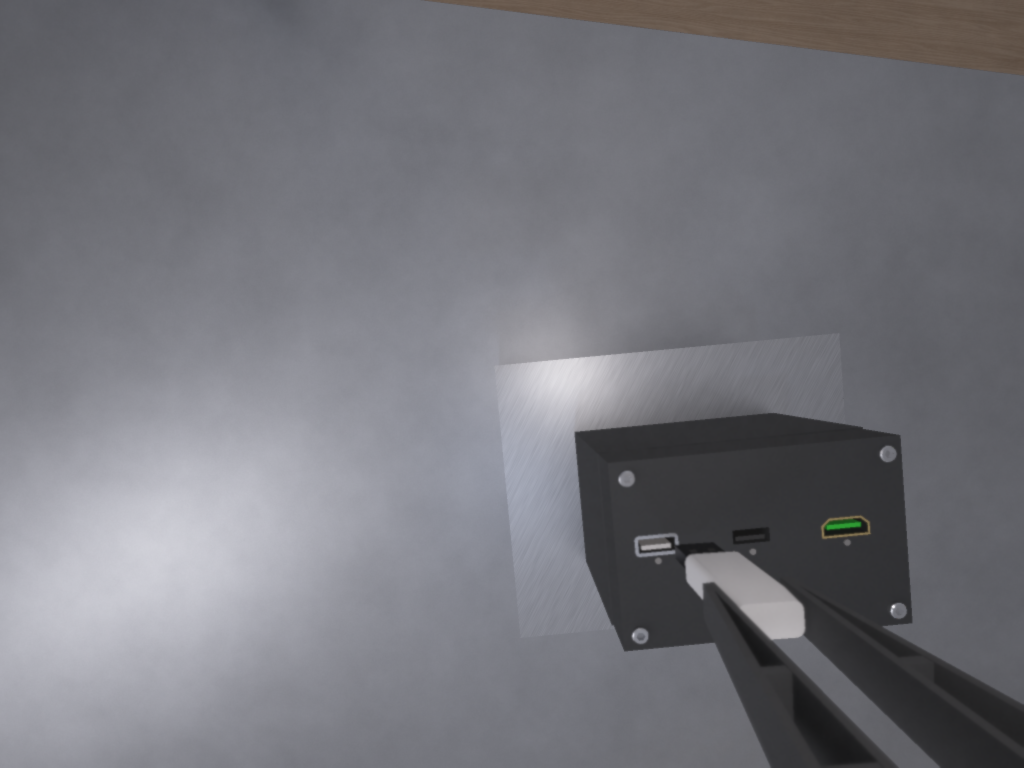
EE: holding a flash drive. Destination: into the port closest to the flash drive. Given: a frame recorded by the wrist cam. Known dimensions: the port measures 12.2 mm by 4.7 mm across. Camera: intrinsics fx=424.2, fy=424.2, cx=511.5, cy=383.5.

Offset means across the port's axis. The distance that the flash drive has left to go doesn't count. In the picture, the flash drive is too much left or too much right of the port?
Too much right
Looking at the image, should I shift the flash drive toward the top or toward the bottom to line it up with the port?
Shift it toward the bottom of the image.
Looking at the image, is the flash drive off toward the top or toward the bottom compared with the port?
It's off toward the top of the image.
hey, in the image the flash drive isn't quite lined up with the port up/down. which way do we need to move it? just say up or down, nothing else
down
